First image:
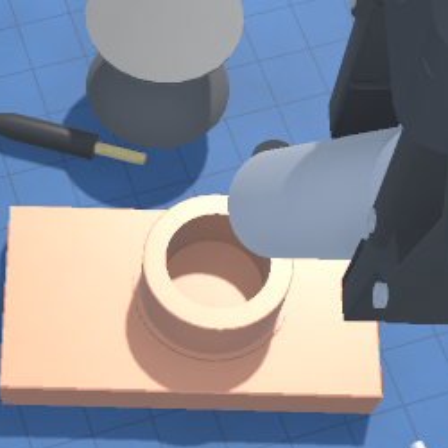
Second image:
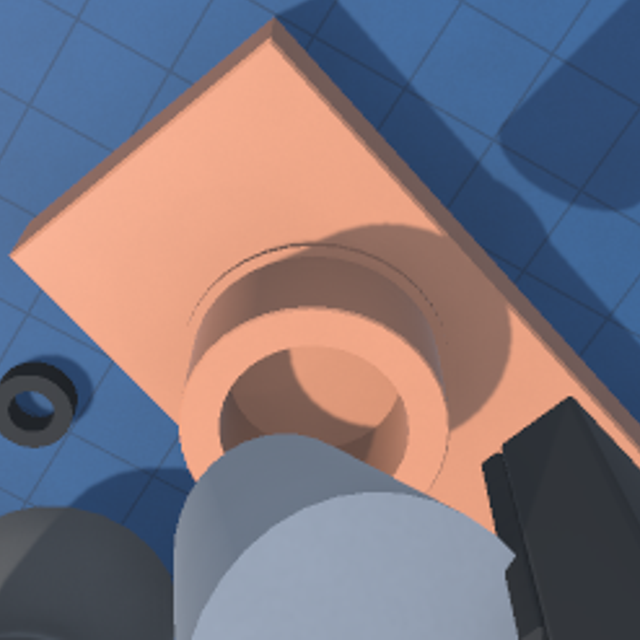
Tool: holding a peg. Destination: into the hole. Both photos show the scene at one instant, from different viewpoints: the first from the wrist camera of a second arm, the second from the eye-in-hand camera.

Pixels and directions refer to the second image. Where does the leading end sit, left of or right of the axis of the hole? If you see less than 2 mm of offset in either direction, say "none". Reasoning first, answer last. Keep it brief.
Leading end at (283, 550), hole at (313, 430)
Gap along the axis ≈ 40.6 mm
Pushed straight in, it lands at (293, 371)
Its miss has a component of 22.7 px left
Scale that way ≈ 6.04 px/mm
Offset = 22.7 / 6.04 = 3.8 mm
Final answer: left
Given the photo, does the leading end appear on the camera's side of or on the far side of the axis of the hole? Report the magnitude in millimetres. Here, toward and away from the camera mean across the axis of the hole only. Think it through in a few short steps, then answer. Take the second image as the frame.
The second image: leading end at (283, 550), hole at (313, 430)
The first image: leading end at (276, 204), hole at (218, 260)
Let g be the gap along the axis, d the offset away from the second image's camera, and s the offset to the right in the second image
s ≈ -3.8 mm
In the second image it looks 14.4 mm out along the axis: 0.58 g + 0.82 d + 0.01 s = 14.4
In the first image it looks 11.4 mm across the axis (right is positive): -0.87 d - 0.5 s = 11.4
Solving: g = 40.3 mm, d = -10.9 mm
Final answer: camera's side, 10.9 mm
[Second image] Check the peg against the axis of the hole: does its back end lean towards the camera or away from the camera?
towards
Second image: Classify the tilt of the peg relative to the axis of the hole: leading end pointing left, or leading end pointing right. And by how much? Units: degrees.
left, 7°
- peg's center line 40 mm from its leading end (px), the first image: (357, 198)
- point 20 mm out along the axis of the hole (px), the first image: (226, 226)
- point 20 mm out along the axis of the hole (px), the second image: (312, 513)
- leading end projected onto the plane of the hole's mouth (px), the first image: (254, 275)
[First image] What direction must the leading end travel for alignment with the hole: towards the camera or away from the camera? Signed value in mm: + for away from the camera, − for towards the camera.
1.8
